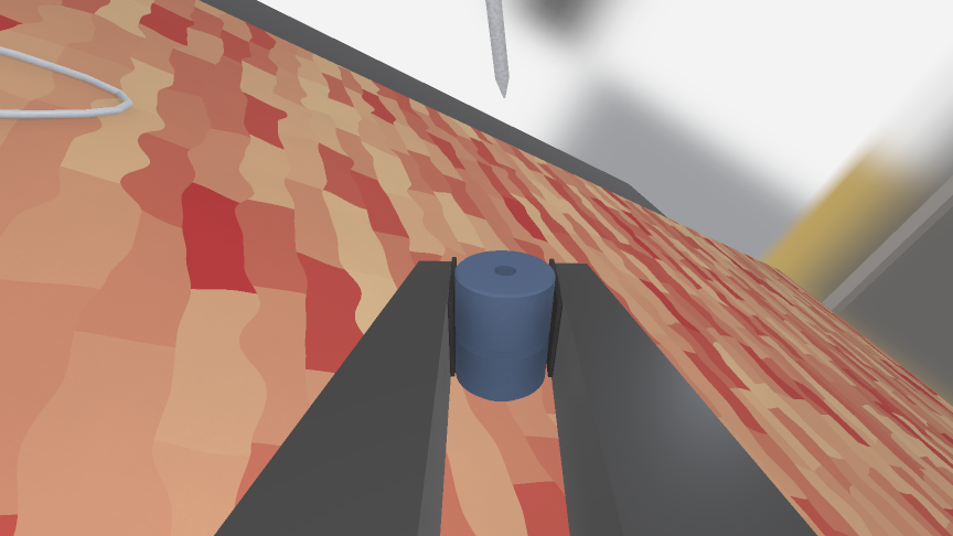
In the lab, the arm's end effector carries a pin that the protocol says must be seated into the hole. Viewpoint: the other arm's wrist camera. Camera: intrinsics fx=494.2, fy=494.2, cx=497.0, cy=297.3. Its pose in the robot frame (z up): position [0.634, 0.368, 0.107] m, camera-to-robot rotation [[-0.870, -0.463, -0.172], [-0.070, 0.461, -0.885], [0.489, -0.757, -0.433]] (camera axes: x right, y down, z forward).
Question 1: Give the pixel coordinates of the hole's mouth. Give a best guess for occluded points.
(505, 270)
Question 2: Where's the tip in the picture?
(504, 97)
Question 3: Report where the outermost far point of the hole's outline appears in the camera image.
(505, 265)
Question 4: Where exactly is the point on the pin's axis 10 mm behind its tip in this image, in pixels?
(496, 30)
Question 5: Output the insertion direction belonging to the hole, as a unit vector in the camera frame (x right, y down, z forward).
[-0.04, 0.86, 0.50]
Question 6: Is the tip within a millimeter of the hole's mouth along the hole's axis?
No
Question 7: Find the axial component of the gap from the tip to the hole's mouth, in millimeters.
28 mm
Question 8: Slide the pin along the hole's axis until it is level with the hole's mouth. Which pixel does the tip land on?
(497, 260)
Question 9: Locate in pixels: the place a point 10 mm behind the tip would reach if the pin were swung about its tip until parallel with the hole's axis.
(507, 23)
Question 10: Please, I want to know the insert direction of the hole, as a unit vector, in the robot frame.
[-0.46, -0.04, -0.89]
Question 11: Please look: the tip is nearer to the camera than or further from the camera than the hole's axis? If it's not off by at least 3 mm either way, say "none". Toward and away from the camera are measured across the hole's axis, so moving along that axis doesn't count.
Further
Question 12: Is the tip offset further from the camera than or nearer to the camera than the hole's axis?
Further
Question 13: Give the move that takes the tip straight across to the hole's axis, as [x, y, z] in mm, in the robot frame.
[-1.5, 3.8, 0.6]
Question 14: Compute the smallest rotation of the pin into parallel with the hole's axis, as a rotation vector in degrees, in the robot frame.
[20, -7, -10]
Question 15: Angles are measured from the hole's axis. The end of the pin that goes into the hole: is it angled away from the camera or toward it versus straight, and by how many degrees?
Away from the camera, 23°
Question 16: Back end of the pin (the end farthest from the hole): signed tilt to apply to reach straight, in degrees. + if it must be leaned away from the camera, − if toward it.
23°
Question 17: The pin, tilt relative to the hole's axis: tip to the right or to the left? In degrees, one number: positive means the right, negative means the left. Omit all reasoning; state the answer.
+8
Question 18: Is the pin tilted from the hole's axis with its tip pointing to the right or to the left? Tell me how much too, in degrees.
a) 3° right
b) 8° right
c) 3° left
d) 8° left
b
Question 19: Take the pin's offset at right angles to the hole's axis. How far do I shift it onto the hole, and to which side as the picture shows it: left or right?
1 mm to the right
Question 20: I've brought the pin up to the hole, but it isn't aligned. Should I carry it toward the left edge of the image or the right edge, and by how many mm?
The right edge, 1 mm
